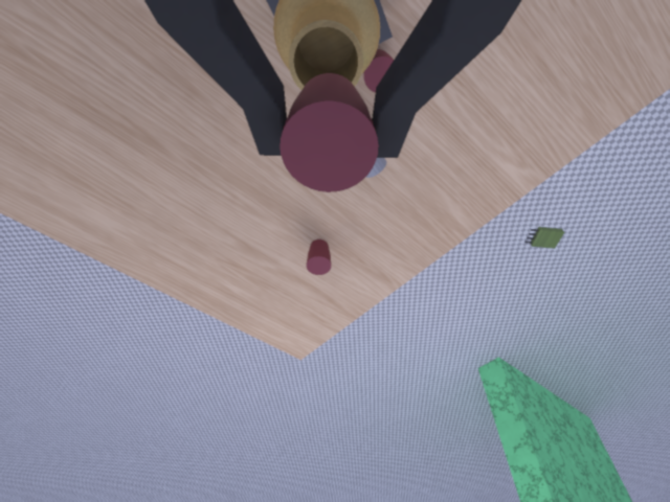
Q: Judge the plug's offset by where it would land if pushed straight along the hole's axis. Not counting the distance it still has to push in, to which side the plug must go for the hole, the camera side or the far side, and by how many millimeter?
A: To the camera side, 2.6 mm.

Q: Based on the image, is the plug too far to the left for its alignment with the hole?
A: No
